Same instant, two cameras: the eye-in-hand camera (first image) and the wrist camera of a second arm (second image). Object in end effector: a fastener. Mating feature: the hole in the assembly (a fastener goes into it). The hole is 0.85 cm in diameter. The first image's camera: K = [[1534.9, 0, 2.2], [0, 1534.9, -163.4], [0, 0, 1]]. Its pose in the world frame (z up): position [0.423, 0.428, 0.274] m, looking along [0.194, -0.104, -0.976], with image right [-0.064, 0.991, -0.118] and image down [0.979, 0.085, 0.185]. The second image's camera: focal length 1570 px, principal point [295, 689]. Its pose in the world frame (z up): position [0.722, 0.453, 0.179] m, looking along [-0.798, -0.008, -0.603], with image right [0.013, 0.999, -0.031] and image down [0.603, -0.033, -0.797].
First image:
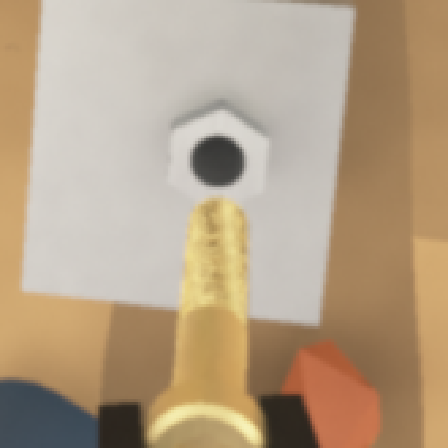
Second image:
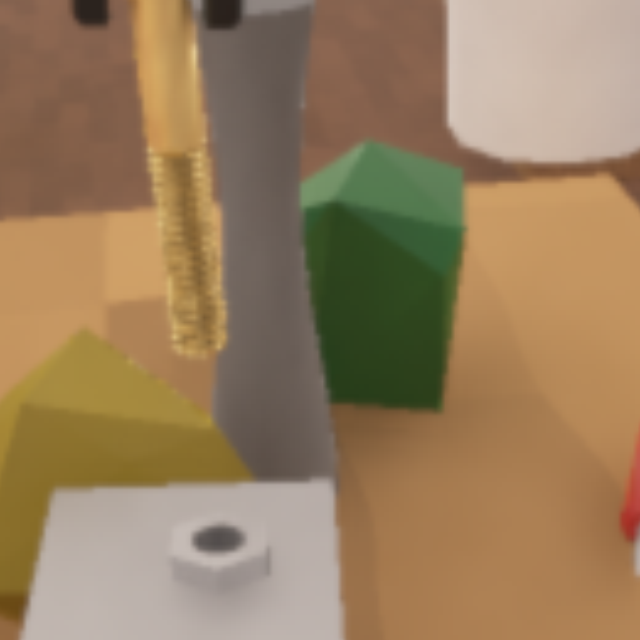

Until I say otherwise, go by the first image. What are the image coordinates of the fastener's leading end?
[218, 223]
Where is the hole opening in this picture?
[217, 161]
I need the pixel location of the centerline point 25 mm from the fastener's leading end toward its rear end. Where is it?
[213, 316]
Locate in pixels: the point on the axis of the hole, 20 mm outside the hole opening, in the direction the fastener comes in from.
[220, 217]
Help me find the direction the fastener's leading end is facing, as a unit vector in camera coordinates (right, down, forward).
[0.16, -0.19, 0.97]
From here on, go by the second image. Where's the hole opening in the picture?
[218, 539]
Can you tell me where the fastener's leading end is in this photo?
[200, 345]
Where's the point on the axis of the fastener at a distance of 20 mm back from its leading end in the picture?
[184, 210]
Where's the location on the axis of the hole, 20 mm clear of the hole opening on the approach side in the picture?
[210, 422]
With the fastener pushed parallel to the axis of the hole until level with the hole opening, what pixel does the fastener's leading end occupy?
[214, 526]
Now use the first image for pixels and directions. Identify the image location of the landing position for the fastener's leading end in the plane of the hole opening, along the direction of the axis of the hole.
[214, 136]
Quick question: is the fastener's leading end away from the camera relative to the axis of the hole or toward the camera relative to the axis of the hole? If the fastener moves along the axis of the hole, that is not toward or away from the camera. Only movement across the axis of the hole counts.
Toward
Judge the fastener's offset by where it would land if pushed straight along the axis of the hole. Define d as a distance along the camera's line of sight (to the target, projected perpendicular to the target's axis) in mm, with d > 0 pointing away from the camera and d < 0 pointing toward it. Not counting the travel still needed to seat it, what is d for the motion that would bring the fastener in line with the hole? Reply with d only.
4.0
